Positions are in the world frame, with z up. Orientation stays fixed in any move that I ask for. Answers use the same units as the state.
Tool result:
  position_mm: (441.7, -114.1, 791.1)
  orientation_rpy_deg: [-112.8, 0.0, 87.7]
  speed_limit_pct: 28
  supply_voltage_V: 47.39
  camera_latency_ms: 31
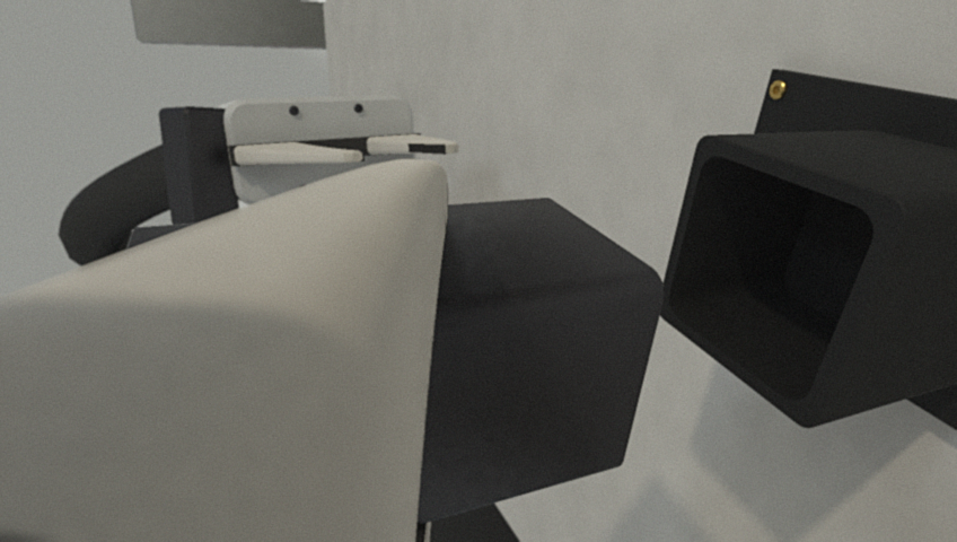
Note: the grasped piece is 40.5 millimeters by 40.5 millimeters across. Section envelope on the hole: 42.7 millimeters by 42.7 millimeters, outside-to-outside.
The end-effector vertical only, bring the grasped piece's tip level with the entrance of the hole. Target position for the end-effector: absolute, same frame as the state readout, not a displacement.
(441.7, -114.1, 748.6)
